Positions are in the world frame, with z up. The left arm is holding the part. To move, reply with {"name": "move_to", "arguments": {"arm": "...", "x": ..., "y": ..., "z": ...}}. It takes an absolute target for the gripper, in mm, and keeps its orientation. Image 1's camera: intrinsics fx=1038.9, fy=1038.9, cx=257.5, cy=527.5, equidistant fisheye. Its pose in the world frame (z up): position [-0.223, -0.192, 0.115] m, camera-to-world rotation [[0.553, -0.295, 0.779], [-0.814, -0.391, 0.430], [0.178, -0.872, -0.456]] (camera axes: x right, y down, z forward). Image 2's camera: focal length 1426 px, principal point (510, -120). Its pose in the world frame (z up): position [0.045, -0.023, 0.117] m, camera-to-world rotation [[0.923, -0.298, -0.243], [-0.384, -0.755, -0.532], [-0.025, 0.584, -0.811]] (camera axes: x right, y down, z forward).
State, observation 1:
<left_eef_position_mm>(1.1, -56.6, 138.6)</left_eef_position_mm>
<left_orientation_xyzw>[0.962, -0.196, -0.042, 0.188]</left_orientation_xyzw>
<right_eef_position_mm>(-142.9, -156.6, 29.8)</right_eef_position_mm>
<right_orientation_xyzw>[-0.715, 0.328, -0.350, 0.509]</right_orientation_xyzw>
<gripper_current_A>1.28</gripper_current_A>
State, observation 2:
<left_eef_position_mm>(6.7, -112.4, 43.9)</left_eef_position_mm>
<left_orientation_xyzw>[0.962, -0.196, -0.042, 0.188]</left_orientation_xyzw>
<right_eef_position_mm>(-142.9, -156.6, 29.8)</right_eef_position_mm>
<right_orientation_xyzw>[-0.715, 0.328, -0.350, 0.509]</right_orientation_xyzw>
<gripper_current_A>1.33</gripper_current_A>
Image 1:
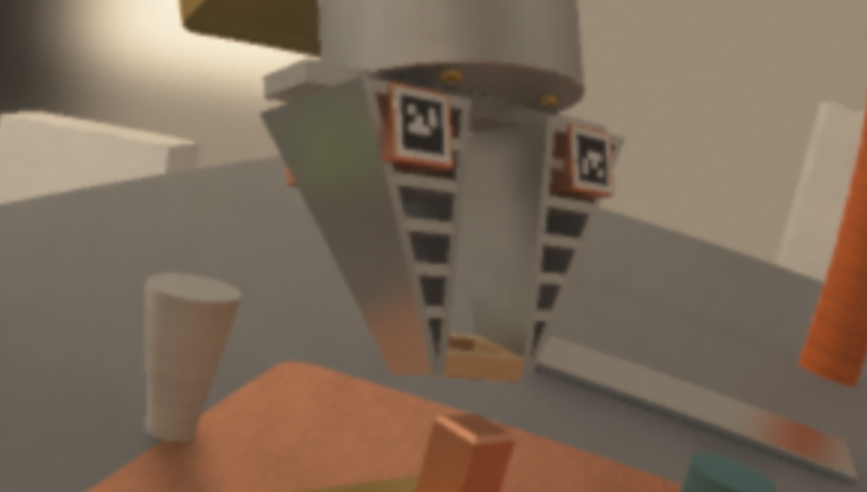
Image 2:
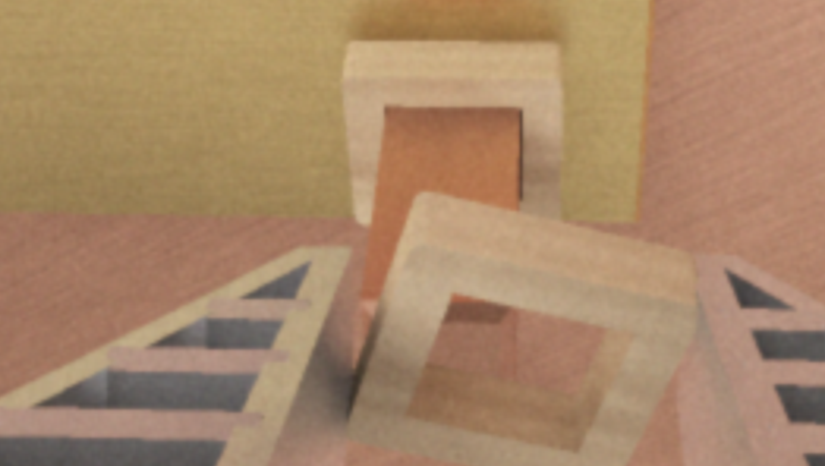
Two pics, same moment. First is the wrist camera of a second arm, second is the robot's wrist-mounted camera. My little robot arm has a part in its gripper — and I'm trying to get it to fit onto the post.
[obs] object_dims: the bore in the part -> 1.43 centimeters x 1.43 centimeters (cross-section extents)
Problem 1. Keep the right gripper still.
{"name": "move_to", "arguments": {"arm": "right", "x": -142.9, "y": -156.6, "z": 29.8}}
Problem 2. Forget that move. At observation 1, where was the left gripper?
(1.1, -56.6, 138.6)
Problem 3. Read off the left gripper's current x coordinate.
6.7 mm
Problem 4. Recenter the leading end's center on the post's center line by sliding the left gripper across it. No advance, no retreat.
{"name": "move_to", "arguments": {"arm": "left", "x": -6.4, "y": -124.8, "z": 43.9}}
